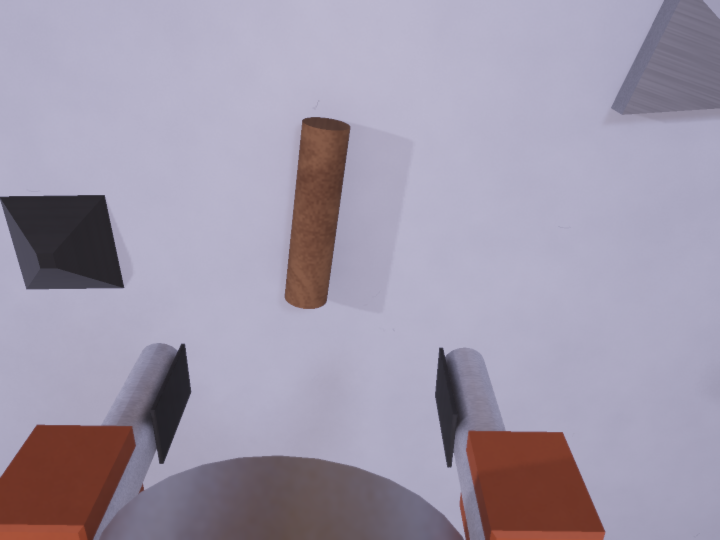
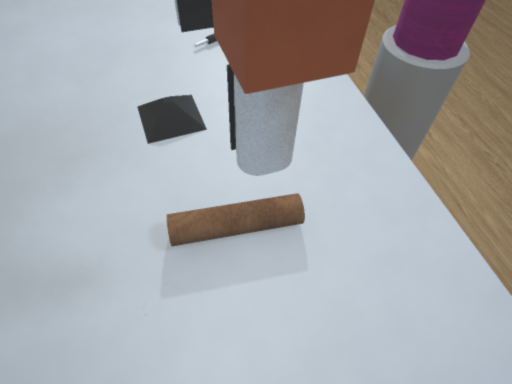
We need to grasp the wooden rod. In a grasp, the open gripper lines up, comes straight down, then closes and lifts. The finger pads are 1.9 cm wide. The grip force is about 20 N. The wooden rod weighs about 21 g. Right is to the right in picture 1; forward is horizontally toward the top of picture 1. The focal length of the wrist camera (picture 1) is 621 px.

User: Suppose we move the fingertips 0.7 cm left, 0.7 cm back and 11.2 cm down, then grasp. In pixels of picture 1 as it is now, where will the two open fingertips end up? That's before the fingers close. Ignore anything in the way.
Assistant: [231, 243] and [395, 246]

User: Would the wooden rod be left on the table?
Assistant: Yes

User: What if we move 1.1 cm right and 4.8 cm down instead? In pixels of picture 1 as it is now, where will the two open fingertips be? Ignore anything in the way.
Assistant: [248, 294] and [452, 297]

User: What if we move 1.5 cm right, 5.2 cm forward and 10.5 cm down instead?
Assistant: [269, 125] and [452, 129]
